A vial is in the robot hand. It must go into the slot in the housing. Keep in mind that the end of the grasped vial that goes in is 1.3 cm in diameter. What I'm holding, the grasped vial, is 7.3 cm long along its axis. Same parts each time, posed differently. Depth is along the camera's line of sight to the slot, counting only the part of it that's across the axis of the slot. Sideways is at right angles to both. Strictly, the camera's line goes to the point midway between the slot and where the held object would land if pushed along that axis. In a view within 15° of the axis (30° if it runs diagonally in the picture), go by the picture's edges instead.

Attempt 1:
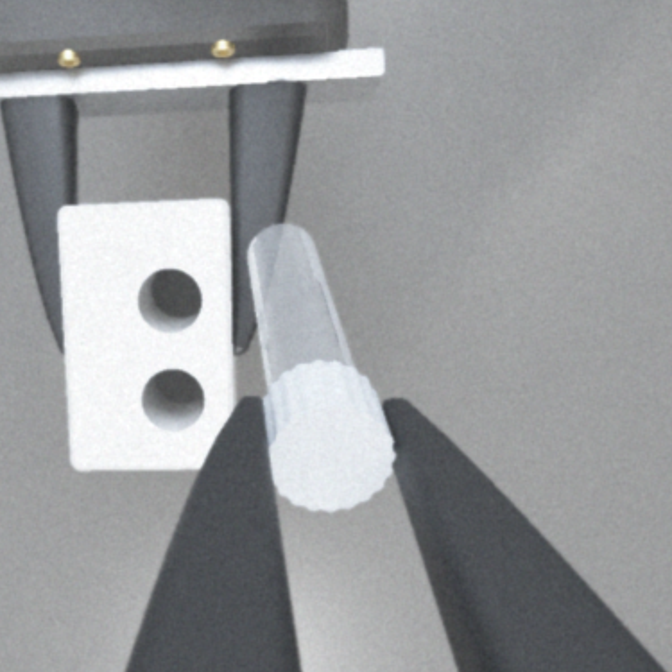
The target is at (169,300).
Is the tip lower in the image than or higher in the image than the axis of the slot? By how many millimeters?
10 mm higher
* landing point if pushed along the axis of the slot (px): (279,252)
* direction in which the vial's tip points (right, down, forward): [0.05, -0.50, 0.86]

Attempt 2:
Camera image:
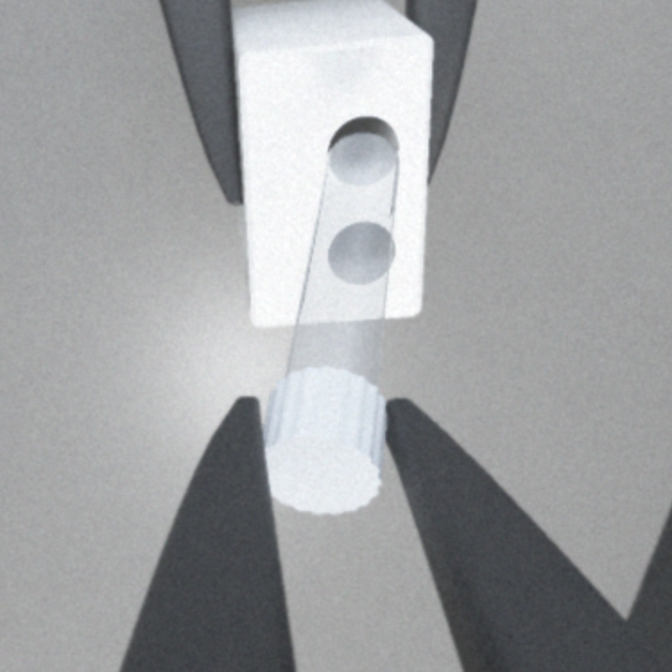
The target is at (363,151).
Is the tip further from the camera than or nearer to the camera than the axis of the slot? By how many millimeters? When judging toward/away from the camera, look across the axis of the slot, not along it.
3 mm nearer
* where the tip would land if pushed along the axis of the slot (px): (351,140)
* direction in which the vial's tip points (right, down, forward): [0.24, -0.73, 0.64]

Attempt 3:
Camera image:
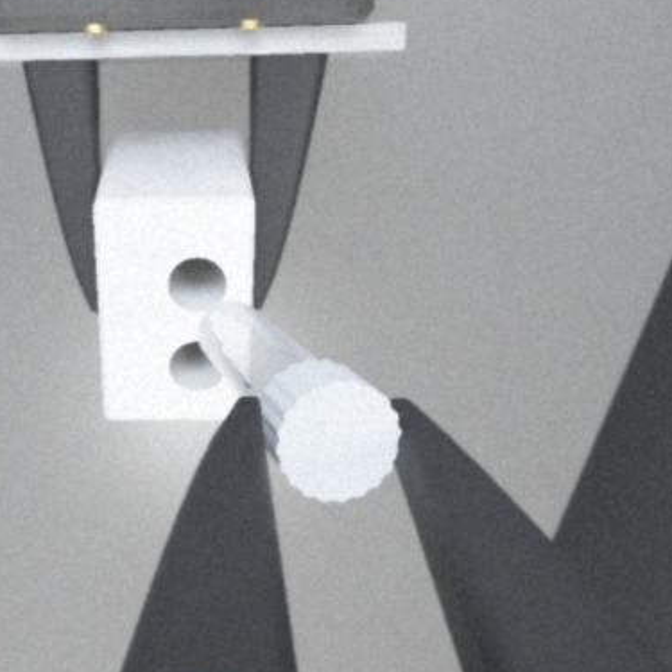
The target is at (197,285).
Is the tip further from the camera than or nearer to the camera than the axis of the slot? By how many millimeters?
2 mm nearer
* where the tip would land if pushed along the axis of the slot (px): (223,273)
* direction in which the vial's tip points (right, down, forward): [-0.09, -0.27, 0.96]

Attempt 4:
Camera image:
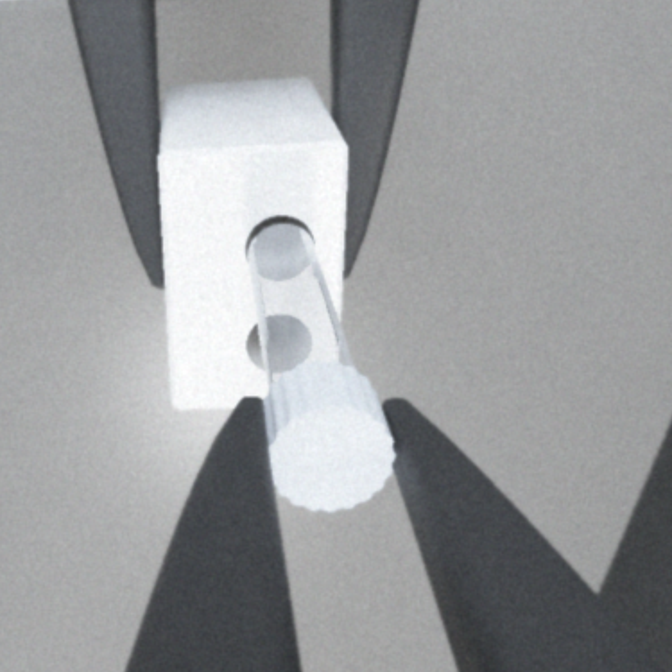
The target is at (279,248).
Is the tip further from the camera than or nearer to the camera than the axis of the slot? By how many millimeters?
0 mm
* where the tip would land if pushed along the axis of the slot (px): (279,248)
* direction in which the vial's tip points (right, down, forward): [0.05, -0.50, 0.86]

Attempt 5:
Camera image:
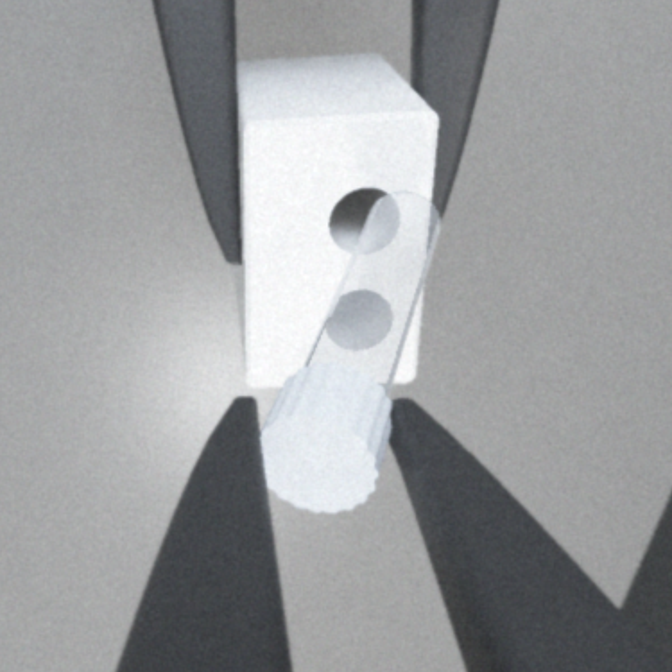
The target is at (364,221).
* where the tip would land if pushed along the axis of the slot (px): (397,209)
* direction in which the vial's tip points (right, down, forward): [0.37, -0.58, 0.73]
